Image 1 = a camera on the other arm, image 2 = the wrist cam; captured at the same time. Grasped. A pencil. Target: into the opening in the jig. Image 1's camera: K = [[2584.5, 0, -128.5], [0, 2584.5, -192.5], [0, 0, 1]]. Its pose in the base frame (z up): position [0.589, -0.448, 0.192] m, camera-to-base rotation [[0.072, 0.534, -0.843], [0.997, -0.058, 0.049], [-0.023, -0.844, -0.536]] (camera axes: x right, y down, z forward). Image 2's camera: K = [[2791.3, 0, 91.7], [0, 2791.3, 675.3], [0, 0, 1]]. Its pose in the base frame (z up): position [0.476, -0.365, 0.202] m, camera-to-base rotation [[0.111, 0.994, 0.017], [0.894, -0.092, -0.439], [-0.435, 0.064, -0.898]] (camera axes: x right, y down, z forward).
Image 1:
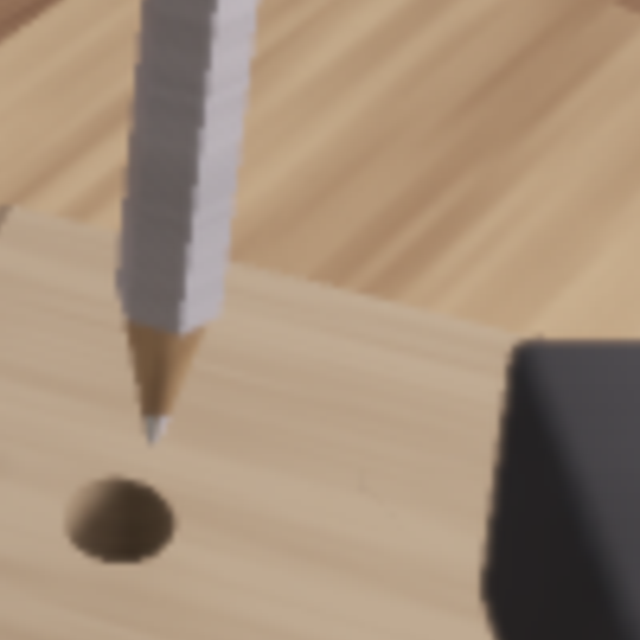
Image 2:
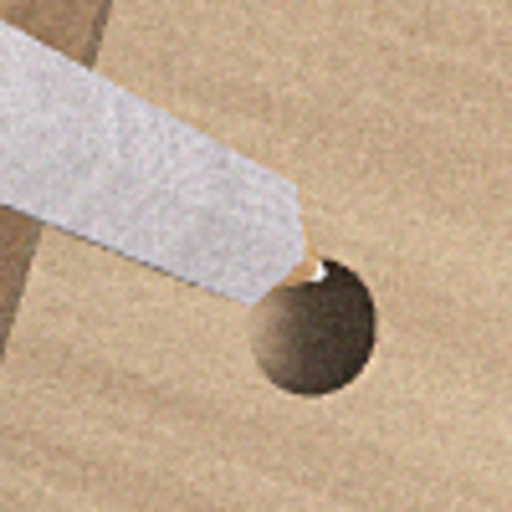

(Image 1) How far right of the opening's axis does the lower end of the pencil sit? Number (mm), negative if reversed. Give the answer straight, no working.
+2
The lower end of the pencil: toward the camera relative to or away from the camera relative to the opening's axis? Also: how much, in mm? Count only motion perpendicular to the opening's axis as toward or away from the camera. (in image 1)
Away, 3 mm
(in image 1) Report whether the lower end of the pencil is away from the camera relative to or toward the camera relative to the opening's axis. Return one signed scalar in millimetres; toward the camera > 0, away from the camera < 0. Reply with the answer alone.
-3
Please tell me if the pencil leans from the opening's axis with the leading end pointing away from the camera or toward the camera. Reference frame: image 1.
Toward
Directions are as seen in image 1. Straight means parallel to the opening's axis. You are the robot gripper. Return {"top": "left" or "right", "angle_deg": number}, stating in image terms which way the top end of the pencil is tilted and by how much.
{"top": "right", "angle_deg": 3}
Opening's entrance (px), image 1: (118,520)
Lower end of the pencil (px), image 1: (152,442)
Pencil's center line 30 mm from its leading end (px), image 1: (188,98)
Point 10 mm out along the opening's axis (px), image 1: (122,421)
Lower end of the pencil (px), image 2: (318,272)
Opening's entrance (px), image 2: (312,327)
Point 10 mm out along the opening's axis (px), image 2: (247,318)
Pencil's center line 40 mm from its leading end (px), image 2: (33,134)
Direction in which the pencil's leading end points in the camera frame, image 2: [0.39, 0.02, 0.92]
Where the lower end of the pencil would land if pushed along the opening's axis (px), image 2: (349,277)
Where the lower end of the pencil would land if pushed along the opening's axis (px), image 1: (149,491)
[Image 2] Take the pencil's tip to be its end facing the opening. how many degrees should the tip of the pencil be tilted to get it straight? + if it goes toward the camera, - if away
+2°
